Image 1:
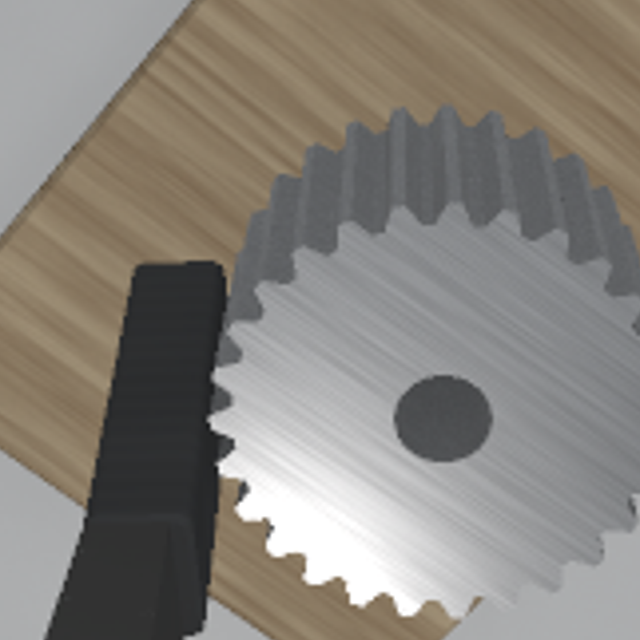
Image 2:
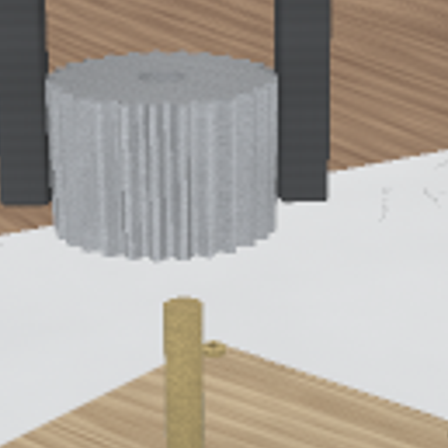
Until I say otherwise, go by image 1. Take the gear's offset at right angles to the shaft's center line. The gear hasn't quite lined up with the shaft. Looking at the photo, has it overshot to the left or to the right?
It has overshot to the right.
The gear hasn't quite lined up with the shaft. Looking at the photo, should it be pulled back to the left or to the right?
It should be pulled back to the left.
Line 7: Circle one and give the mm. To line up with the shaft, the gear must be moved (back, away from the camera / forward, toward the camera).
Back, away from the camera, 5.5 mm
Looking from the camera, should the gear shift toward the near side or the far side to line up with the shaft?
Far side
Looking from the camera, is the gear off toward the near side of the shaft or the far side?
Near side
